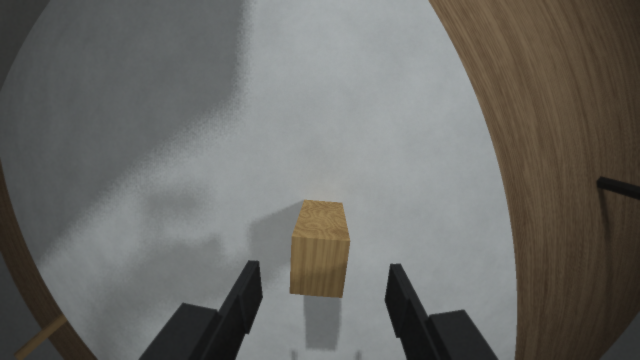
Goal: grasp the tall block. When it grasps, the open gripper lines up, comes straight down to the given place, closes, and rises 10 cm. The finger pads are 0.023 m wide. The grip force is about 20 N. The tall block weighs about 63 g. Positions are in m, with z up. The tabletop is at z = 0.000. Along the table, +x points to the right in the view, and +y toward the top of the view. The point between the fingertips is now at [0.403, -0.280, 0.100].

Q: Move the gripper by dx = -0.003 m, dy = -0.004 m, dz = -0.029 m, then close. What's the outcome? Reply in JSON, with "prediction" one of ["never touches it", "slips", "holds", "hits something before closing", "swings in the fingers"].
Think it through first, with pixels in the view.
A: Open fingertips: [268, 259] and [372, 262]
Their height above the table: 0.072 m
Way in: clear.
The fingers overlap it by 0.008 m from their tips.
Width at the pads: 0.033 m
Once gripped, the pads press on it head-on.
Weight: about 63 g
Center of mass: [320, 241], 0.000 m horizontally from the middle of where it's gripped
The pads can hold that.
Answer: {"prediction": "holds"}

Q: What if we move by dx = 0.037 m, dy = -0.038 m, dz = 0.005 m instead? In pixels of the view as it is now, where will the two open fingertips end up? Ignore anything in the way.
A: [331, 340] and [438, 332]

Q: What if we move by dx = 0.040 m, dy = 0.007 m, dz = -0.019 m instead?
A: [338, 253] and [444, 250]

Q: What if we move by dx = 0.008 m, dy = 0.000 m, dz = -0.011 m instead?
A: [280, 269] and [397, 270]

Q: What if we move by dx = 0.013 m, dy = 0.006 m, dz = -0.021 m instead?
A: [290, 252] and [401, 252]

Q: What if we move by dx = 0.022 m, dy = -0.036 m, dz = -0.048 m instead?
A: [310, 286] and [397, 285]

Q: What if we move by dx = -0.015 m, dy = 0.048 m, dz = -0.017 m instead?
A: [235, 181] and [359, 184]

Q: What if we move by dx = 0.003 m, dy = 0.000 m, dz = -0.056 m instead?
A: [283, 237] and [374, 239]

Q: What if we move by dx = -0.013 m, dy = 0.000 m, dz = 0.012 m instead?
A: [229, 290] and [364, 297]
